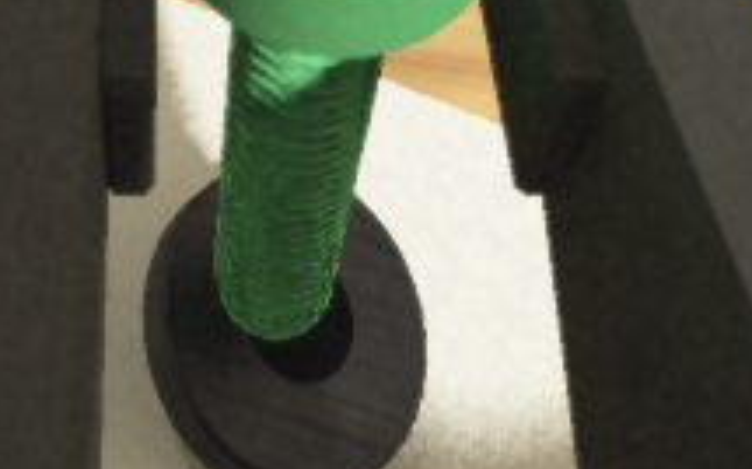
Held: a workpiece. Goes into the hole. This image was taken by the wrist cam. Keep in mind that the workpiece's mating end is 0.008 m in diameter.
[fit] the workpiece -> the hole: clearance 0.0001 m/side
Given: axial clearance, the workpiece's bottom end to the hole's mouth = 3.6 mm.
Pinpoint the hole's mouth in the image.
(298, 313)
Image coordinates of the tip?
(273, 276)
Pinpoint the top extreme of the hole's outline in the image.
(295, 247)
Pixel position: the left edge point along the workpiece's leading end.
(215, 277)
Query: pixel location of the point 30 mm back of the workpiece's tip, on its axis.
(304, 54)
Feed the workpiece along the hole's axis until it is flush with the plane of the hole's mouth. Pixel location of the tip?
(251, 292)
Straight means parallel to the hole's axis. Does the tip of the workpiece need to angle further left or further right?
Further left
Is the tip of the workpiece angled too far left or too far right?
Too far right
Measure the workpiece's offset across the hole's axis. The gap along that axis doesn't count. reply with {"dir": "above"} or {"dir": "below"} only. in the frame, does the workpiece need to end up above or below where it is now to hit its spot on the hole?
{"dir": "below"}
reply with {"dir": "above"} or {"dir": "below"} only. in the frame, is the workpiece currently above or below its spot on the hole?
{"dir": "above"}
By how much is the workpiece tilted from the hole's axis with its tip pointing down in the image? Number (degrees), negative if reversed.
3
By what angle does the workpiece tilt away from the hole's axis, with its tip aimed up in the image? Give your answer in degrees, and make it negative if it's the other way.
-3
